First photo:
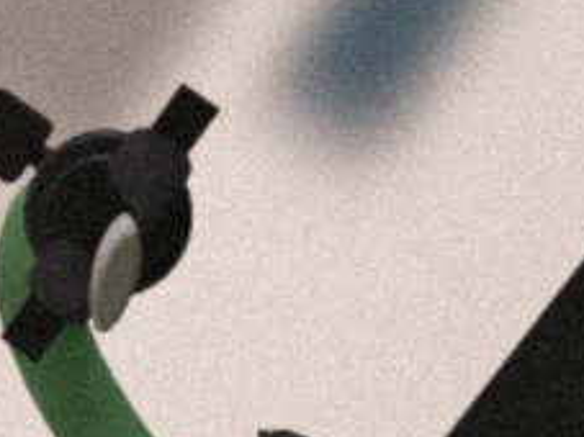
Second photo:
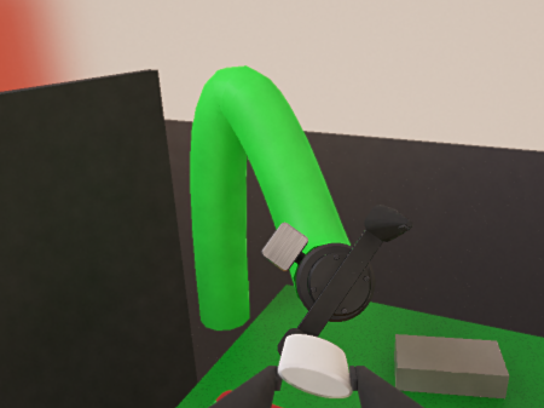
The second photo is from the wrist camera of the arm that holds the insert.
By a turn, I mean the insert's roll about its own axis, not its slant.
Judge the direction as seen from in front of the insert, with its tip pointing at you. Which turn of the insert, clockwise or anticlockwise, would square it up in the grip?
clockwise
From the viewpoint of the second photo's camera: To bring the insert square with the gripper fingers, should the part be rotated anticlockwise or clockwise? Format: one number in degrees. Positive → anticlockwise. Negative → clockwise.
+18
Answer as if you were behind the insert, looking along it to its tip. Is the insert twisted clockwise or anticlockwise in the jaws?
clockwise
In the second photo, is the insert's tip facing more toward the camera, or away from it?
away
